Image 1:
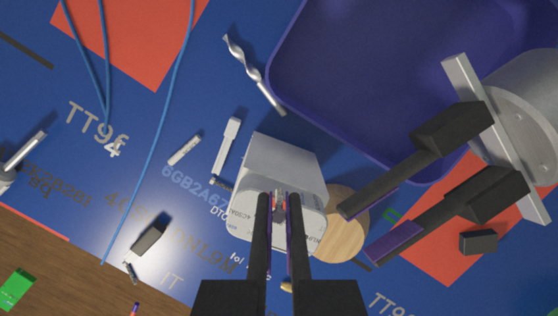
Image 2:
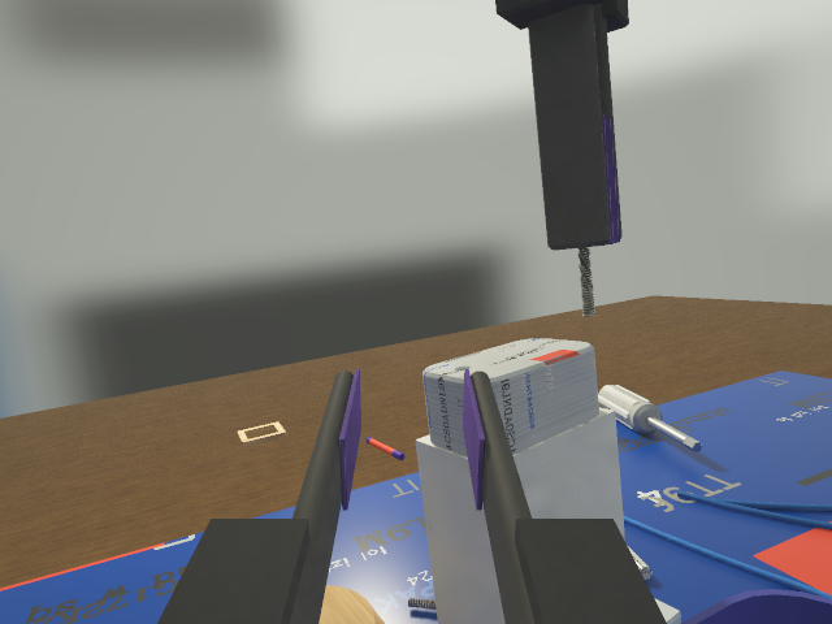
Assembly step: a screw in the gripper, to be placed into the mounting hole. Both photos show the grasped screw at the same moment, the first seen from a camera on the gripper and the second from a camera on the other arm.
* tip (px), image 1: (279, 191)
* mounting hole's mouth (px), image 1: (305, 237)
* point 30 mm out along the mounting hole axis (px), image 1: (309, 269)
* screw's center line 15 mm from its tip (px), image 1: (279, 203)
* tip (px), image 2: (589, 315)
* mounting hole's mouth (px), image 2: (463, 368)
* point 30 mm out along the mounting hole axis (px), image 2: (453, 276)
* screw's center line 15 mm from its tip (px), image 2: (585, 267)
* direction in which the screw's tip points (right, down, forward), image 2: [0.12, 0.99, 0.12]
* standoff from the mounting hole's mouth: 13.5 mm
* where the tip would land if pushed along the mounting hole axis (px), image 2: (592, 357)
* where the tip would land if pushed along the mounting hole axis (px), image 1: (279, 181)
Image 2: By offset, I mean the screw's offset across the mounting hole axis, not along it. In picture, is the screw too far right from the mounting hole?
Yes
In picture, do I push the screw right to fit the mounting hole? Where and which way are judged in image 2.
No
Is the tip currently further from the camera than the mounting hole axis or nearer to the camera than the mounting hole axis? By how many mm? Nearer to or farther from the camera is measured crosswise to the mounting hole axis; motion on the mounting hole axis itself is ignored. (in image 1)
38.5 mm nearer
